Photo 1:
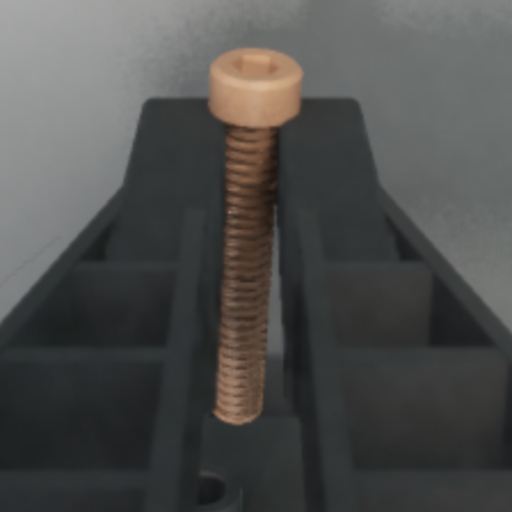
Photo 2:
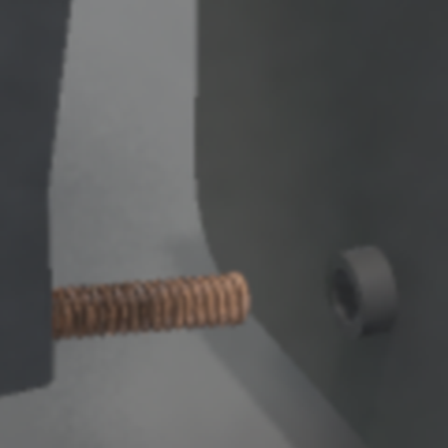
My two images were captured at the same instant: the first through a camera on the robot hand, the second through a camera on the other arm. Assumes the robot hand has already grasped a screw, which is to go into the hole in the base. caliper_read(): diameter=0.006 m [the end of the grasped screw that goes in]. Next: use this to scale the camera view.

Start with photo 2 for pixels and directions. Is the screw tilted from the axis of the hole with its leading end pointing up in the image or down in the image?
down
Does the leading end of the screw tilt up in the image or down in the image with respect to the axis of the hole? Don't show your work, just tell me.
down
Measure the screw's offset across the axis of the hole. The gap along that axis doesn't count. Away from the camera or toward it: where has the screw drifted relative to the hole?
Away from it
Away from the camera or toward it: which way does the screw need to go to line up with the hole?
toward
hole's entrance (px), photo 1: (201, 488)
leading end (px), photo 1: (236, 407)
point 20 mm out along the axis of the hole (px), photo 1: (198, 337)
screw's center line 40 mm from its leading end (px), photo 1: (254, 94)
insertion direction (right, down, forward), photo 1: [0.00, 0.94, 0.33]
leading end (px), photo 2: (239, 299)
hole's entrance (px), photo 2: (344, 296)
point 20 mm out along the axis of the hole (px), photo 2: (179, 334)
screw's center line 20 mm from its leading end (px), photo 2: (69, 312)
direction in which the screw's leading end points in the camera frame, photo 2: [0.94, -0.12, 0.33]
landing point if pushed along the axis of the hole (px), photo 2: (327, 278)
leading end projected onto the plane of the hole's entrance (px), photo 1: (237, 487)
